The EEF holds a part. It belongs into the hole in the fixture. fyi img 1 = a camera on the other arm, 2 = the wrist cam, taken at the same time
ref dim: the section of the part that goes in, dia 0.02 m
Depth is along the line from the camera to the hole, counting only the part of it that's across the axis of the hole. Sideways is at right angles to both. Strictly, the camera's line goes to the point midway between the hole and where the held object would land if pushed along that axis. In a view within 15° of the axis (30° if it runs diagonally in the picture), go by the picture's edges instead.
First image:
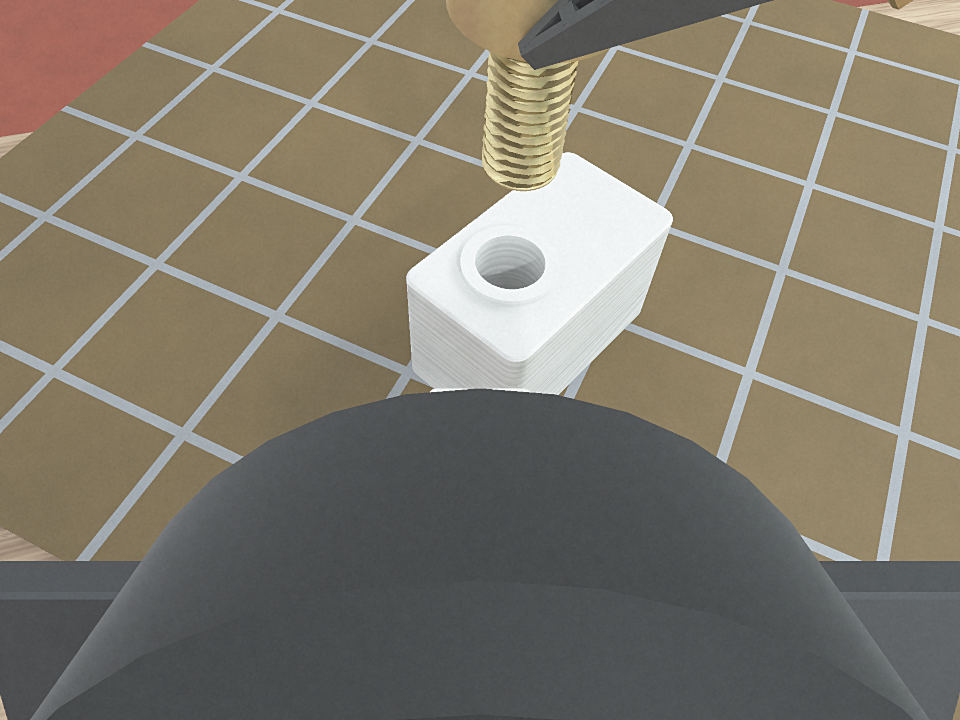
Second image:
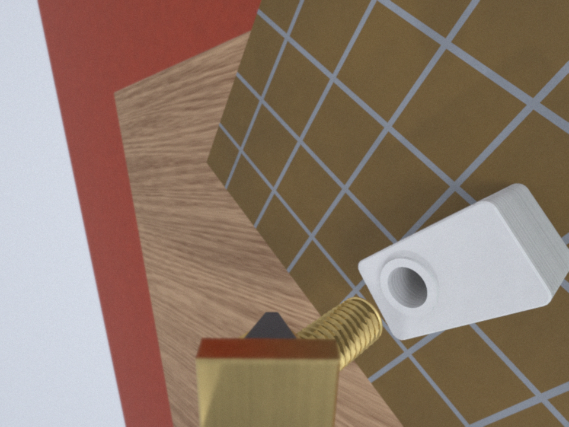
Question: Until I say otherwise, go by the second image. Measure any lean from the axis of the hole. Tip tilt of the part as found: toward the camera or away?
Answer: As found, the tip is tilted 2° toward the camera.
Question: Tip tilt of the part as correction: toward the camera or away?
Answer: As correction, the tip should be tilted 2° away from the camera.
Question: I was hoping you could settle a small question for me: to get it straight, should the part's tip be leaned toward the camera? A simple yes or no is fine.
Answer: No
